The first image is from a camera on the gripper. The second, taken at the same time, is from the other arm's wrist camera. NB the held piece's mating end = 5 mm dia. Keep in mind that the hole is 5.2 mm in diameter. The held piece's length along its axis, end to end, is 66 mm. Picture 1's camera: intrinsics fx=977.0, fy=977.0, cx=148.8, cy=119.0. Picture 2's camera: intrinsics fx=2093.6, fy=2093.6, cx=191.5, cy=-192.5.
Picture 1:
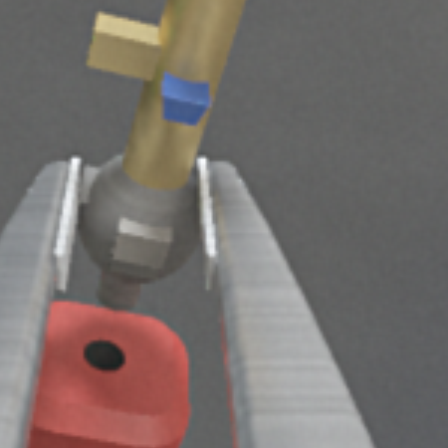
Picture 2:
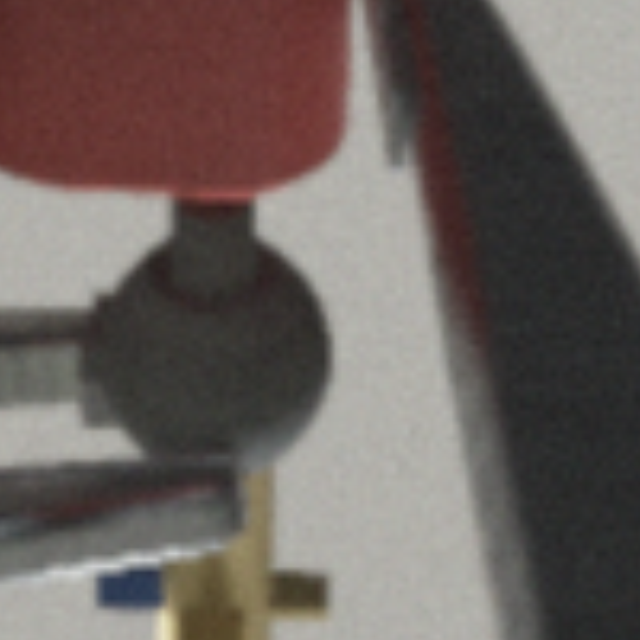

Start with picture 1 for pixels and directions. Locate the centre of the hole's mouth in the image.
(104, 355)
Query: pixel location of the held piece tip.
(116, 298)
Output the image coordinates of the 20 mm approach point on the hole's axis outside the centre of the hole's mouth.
(143, 226)
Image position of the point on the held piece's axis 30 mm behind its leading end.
(180, 84)
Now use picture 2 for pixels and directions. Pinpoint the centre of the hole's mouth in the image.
(161, 97)
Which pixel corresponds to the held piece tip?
(213, 193)
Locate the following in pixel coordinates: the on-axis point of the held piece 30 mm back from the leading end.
(215, 556)
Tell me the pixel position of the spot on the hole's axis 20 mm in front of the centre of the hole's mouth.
(166, 361)
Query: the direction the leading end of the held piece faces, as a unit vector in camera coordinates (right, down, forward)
[-0.01, -0.87, -0.49]
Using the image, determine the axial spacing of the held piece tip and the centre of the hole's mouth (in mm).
6.6 mm
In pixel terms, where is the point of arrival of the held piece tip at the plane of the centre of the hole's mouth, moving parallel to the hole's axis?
(212, 101)
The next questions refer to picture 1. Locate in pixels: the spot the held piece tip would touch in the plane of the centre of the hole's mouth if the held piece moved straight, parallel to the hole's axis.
(104, 338)
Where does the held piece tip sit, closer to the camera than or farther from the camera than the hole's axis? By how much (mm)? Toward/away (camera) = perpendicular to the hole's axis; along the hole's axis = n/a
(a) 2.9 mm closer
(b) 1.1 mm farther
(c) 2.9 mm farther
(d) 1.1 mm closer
c
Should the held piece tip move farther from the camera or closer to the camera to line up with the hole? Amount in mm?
closer, 2.9 mm
